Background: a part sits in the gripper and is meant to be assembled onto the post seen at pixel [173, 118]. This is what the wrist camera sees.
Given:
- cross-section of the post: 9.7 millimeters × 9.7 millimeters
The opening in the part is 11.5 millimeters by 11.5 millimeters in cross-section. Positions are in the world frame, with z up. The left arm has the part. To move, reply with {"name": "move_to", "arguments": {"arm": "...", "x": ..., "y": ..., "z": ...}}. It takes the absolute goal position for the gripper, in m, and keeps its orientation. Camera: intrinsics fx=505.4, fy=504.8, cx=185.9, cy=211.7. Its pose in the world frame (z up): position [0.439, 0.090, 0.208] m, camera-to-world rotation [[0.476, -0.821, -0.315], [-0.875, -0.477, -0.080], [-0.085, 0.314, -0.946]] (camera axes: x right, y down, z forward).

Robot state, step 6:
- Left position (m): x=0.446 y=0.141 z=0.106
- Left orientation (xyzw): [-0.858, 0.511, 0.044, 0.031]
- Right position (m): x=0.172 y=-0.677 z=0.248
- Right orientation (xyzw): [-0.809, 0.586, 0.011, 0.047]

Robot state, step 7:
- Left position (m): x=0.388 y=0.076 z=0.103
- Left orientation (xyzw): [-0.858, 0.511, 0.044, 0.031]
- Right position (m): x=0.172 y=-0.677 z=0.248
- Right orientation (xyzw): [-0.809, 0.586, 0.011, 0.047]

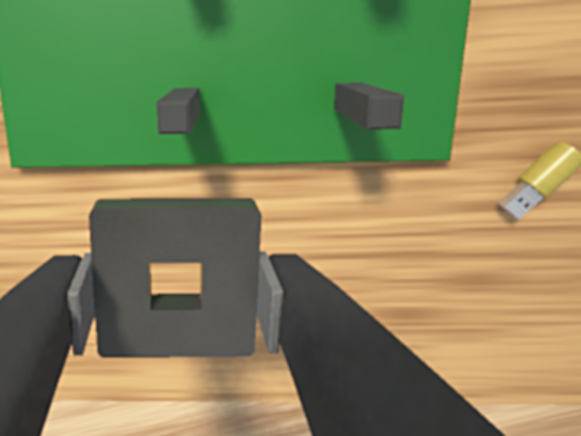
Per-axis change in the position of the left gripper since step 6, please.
x=-0.058 y=-0.065 z=-0.003

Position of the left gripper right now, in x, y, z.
x=0.388 y=0.076 z=0.103

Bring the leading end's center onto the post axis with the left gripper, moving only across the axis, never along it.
{"name": "move_to", "arguments": {"arm": "left", "x": 0.412, "y": 0.095, "z": 0.103}}

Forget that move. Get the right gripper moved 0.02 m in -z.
{"name": "move_to", "arguments": {"arm": "right", "x": 0.172, "y": -0.677, "z": 0.228}}
